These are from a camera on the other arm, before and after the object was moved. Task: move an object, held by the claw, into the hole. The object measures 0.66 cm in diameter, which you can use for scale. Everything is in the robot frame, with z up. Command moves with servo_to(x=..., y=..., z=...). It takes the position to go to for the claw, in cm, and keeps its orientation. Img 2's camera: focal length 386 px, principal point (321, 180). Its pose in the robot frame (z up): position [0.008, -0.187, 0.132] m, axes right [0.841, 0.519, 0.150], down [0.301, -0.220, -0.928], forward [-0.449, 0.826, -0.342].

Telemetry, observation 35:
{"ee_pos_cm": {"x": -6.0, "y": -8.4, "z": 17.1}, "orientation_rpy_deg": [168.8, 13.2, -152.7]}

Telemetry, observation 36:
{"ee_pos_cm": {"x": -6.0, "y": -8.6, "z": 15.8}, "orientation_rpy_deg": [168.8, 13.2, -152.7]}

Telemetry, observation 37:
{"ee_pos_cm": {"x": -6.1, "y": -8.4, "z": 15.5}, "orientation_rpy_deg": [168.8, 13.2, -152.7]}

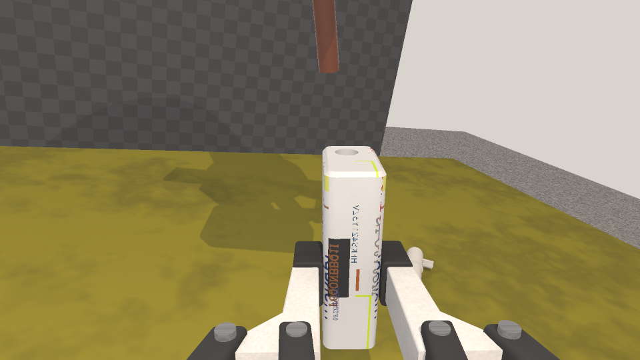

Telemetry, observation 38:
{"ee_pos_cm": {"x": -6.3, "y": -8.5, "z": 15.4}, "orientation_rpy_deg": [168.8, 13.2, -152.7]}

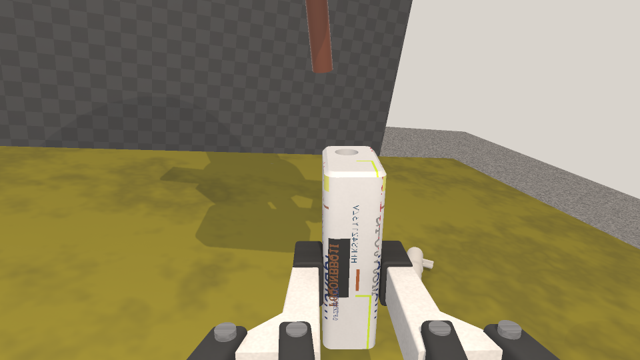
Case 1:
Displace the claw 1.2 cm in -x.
servo_to(x=-7.5, y=-8.5, z=15.4)
